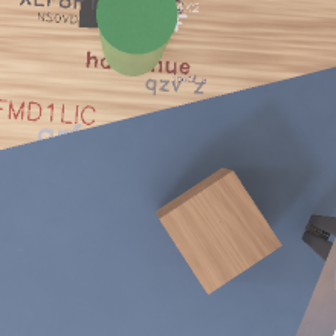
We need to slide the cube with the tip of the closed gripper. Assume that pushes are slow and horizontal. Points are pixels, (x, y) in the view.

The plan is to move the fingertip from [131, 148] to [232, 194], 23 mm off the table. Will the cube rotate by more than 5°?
Yes
